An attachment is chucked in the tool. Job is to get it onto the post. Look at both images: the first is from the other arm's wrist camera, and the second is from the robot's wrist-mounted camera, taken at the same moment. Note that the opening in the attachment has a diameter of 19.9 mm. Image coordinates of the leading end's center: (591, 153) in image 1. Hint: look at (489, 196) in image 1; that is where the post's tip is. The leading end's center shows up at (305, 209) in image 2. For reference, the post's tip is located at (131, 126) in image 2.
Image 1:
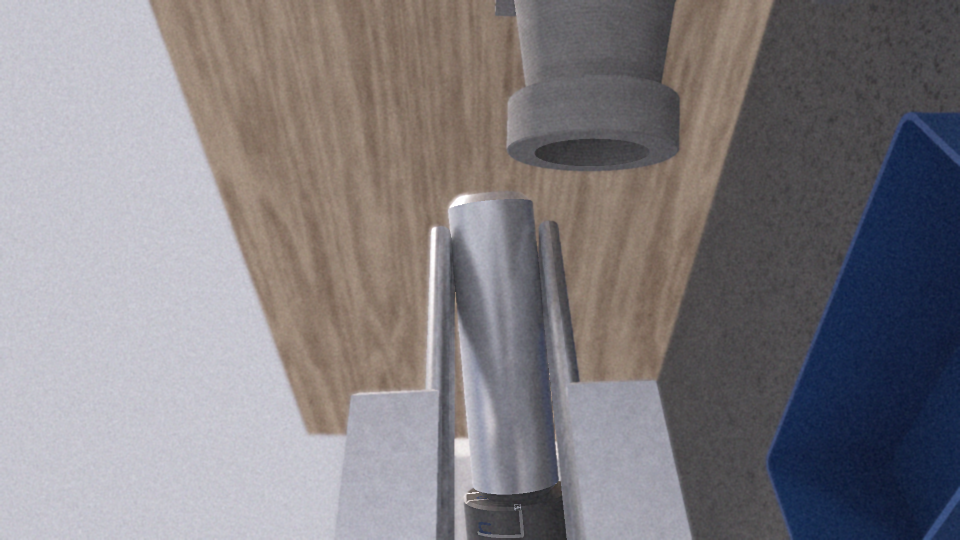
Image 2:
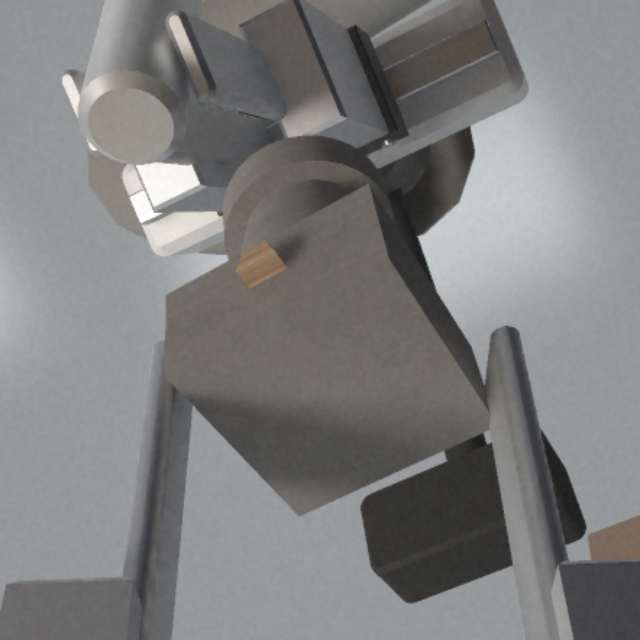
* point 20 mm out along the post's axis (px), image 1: (481, 105)
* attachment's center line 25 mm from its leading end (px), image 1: (593, 14)
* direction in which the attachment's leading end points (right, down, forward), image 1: [-0.03, 1.00, -0.07]
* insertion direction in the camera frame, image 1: [0.09, 1.00, -0.04]
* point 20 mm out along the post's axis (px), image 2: (117, 198)
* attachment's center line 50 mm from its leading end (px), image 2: (338, 398)
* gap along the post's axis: 1.9 mm
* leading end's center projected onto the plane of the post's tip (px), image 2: (305, 203)
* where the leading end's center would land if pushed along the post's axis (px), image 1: (592, 164)
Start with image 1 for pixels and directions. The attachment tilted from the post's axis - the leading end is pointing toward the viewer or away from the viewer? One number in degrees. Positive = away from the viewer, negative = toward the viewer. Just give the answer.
-3
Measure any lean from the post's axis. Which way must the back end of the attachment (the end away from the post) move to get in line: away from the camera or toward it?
Toward it
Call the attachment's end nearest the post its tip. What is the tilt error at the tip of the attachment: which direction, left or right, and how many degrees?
Left, 7°
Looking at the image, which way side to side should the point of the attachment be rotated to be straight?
Right
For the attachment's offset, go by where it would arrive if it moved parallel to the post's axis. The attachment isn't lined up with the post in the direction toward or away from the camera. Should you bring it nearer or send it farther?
Farther
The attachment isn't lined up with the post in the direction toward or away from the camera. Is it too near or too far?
Too near
